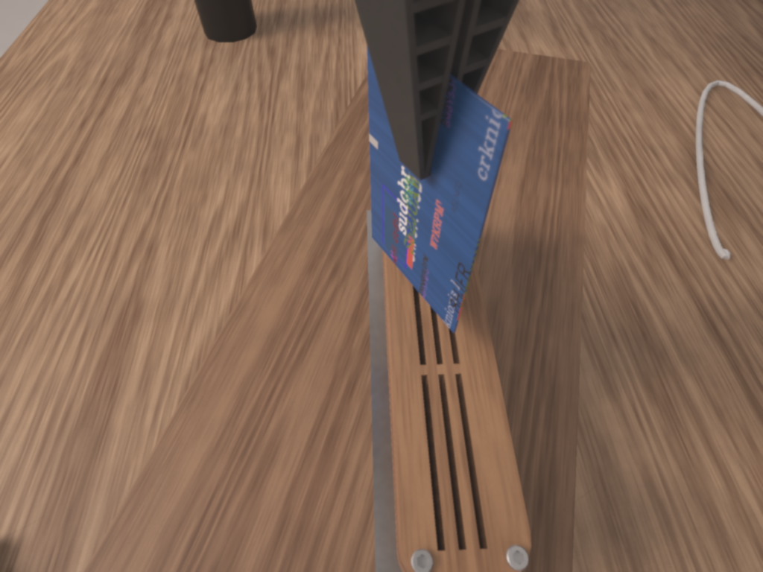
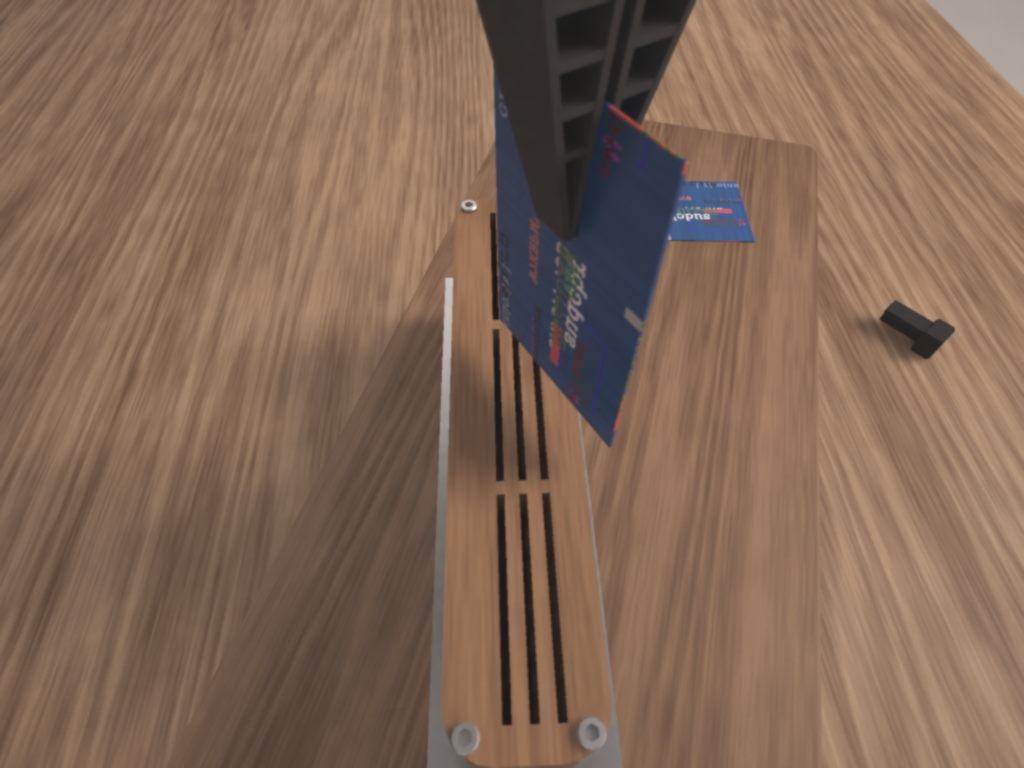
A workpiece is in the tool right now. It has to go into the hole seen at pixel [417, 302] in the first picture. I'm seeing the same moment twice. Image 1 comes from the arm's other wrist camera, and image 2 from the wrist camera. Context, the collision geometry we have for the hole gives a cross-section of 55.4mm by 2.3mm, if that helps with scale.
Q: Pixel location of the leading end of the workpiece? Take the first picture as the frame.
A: (410, 281)

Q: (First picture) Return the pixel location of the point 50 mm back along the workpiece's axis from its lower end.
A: (419, 181)

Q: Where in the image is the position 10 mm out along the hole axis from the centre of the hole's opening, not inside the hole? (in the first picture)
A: (418, 288)

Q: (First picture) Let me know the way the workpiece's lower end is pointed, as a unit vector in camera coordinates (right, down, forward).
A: [0.00, 0.58, 0.82]

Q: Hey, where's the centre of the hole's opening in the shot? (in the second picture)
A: (538, 397)

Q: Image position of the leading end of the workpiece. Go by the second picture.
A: (551, 378)

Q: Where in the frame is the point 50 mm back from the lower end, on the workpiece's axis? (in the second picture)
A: (563, 244)

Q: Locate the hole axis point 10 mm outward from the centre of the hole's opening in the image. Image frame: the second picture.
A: (539, 377)

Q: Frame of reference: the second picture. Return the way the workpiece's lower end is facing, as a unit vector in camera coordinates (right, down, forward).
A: [0.00, 0.58, 0.82]

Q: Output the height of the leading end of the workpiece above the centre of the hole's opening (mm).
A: 12.0 mm

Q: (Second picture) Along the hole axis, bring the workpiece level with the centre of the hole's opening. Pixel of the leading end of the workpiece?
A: (549, 401)

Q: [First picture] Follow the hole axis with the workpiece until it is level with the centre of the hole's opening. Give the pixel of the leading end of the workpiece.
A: (408, 298)

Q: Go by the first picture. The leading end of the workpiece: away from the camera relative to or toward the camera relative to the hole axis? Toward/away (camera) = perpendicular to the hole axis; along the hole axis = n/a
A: Away

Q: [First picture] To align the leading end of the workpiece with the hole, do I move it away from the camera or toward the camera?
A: Toward

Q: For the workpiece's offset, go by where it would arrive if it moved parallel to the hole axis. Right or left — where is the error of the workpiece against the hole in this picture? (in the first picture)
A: Left

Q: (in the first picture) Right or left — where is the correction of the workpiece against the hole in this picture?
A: Right

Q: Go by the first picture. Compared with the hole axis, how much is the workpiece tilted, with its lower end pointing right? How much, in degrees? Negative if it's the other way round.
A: 0

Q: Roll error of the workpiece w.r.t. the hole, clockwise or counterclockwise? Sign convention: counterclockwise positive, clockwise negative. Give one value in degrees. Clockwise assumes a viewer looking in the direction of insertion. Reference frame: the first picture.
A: 31

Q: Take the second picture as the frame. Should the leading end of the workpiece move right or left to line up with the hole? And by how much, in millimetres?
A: Left, 3.3 mm

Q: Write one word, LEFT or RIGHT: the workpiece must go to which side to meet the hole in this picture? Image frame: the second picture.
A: LEFT

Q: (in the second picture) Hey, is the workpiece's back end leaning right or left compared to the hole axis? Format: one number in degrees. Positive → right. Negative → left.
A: 0
